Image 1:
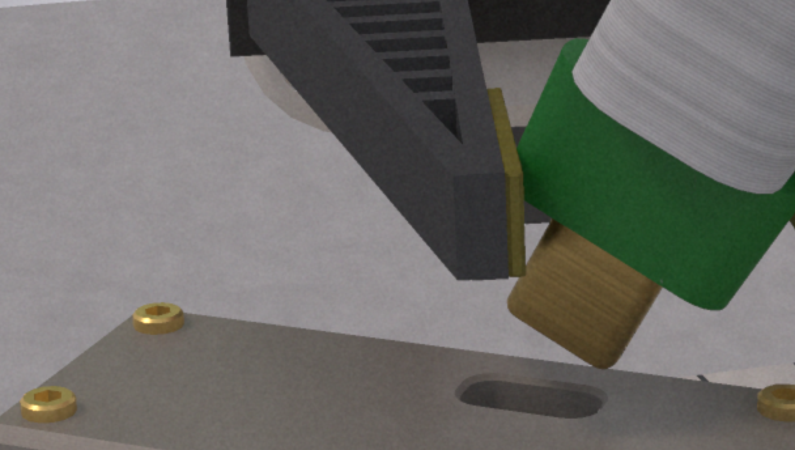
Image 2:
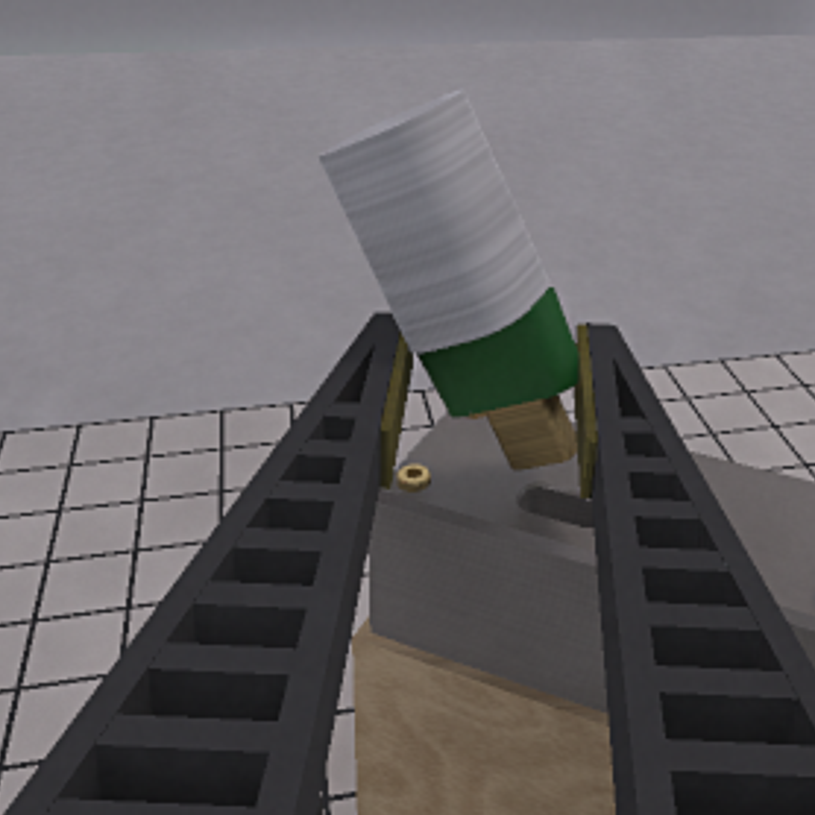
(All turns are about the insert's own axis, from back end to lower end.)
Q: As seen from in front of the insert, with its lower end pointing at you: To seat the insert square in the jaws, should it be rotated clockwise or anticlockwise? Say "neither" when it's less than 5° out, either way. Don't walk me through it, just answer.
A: clockwise
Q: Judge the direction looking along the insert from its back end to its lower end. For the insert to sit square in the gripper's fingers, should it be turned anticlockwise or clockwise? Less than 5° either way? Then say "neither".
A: anticlockwise
